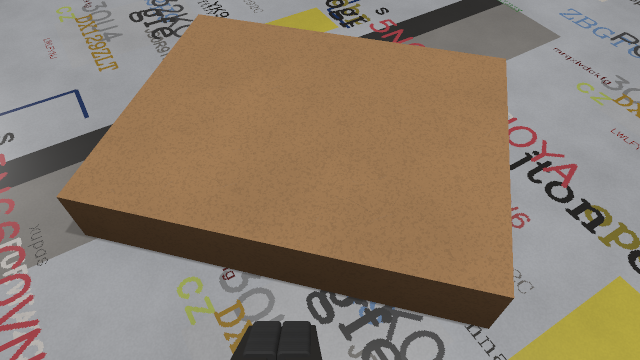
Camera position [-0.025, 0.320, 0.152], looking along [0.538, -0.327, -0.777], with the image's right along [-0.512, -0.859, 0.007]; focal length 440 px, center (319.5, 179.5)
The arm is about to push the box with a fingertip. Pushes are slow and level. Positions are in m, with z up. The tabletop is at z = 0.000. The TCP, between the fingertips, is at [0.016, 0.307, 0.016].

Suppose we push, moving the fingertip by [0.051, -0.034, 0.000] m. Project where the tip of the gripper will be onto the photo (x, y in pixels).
[299, 195]

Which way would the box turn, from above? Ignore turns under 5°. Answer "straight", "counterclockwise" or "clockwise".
straight

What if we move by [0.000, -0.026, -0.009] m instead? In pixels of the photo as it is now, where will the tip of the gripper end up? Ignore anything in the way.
[352, 325]

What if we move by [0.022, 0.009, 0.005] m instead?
[223, 304]

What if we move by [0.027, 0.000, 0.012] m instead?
[239, 267]
